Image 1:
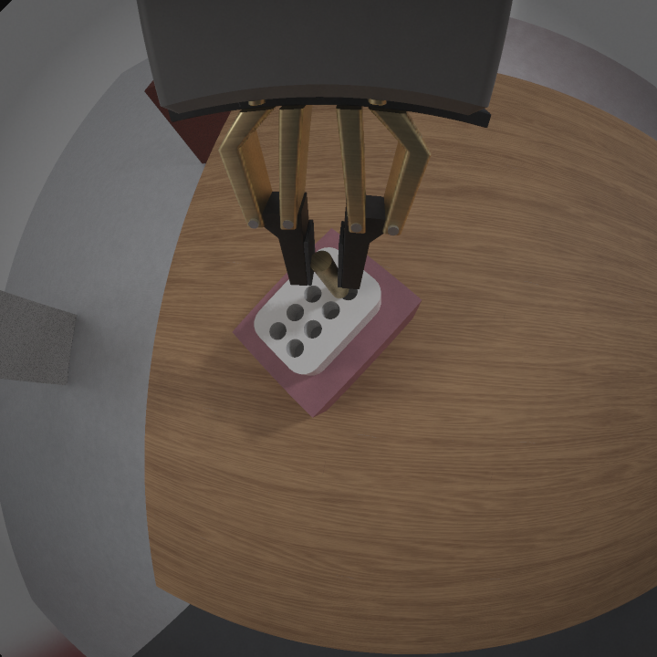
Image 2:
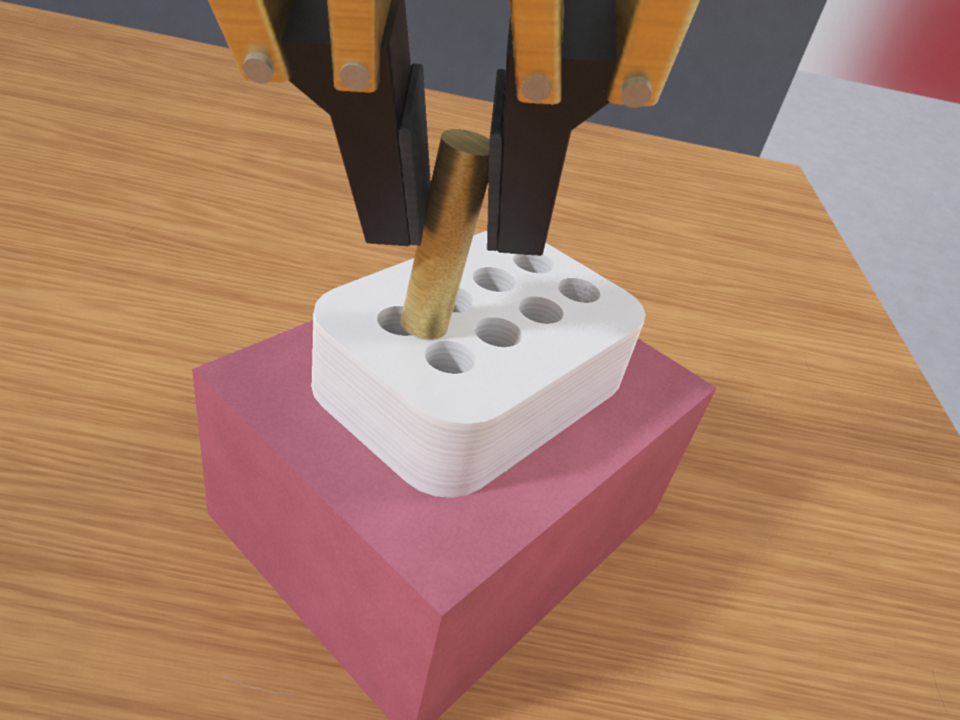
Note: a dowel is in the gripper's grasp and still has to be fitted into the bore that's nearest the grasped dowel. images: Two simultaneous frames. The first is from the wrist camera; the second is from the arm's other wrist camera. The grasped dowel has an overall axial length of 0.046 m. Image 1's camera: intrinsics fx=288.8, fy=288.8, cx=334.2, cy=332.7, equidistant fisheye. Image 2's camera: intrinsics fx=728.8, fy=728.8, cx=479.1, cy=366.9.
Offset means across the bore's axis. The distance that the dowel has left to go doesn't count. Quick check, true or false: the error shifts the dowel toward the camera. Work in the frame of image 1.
False
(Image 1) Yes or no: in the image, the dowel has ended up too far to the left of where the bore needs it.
Yes
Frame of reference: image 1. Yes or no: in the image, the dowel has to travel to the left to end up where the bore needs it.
No
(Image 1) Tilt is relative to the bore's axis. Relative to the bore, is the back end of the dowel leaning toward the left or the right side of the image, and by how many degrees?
Toward the left side, 4.3 degrees
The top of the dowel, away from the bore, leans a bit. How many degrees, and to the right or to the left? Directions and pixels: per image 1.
4.3° to the left
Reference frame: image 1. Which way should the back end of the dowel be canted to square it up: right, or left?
It should be canted right.
